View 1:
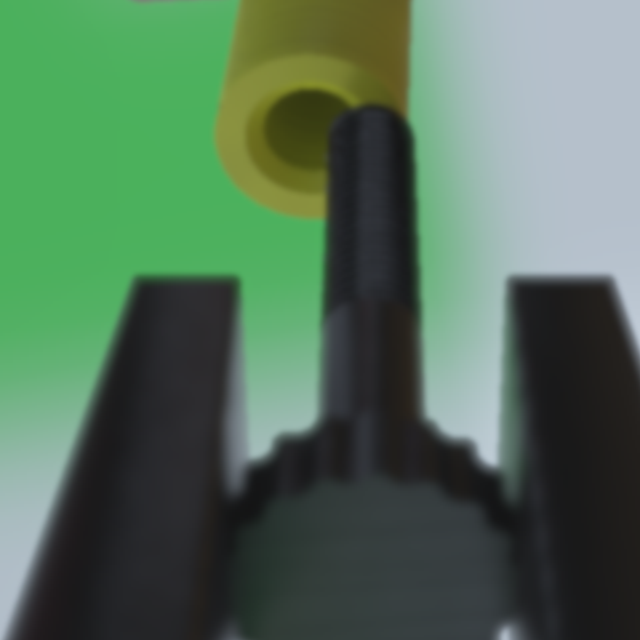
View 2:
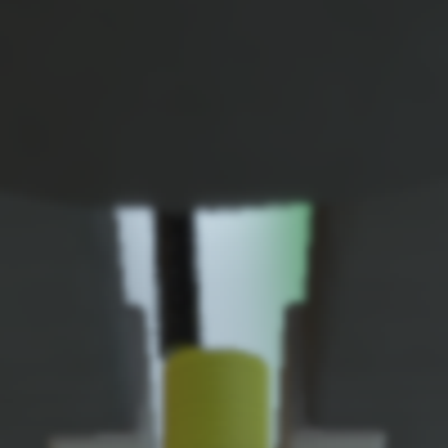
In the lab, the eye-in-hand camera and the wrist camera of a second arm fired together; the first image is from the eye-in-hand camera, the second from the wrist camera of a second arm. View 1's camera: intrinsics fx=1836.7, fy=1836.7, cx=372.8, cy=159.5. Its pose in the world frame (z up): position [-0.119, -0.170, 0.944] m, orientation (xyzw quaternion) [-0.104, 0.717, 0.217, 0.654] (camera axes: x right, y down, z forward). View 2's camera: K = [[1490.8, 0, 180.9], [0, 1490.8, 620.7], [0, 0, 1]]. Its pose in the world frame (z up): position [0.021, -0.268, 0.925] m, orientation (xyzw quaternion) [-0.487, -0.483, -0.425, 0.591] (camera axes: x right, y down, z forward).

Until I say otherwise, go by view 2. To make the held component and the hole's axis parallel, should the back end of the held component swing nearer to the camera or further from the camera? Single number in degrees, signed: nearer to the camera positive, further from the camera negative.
-1.7
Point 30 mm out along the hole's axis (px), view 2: (212, 110)
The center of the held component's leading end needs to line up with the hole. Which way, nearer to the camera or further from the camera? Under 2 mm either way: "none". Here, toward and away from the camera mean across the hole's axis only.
none
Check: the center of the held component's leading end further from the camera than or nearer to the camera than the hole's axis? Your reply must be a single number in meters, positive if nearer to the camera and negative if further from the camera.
+0.001
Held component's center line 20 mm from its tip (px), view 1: (371, 361)
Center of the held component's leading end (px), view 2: (180, 356)
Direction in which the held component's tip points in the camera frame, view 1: [0.00, -0.52, 0.85]
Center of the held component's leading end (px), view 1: (371, 139)
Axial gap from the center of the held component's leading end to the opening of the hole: 0.001 m
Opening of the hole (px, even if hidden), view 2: (215, 370)
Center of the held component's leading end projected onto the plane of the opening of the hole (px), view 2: (180, 368)
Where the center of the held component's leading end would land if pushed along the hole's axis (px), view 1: (372, 126)
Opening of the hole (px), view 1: (311, 139)
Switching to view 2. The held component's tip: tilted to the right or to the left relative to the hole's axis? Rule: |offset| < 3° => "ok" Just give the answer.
ok
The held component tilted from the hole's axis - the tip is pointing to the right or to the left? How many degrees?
2.0° right
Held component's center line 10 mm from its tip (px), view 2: (176, 265)
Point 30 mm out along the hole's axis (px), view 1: (268, 517)
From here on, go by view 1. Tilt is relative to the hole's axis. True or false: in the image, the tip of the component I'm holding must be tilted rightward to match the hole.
True
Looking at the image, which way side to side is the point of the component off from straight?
Left
